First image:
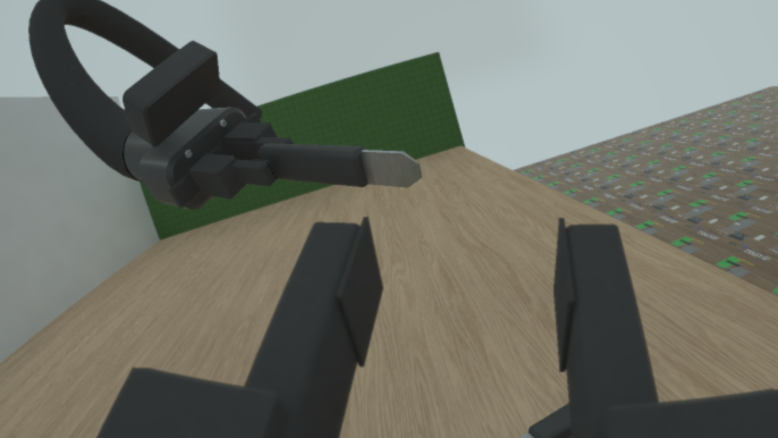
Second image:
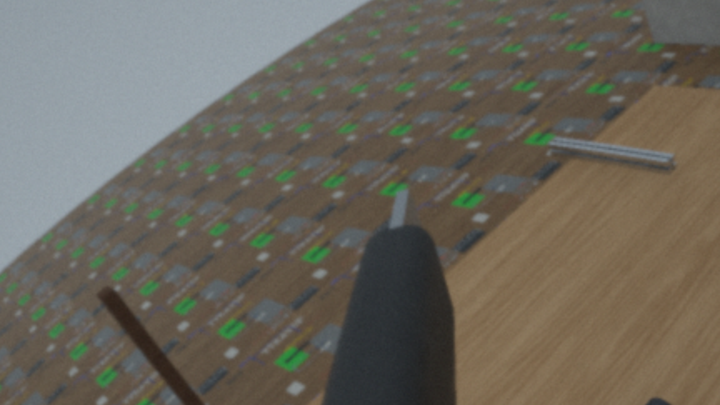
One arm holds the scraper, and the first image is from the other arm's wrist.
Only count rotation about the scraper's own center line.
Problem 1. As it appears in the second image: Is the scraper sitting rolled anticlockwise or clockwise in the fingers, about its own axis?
Anticlockwise

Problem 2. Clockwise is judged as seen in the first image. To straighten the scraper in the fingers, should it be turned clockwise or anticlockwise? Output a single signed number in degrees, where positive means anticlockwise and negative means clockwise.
+15
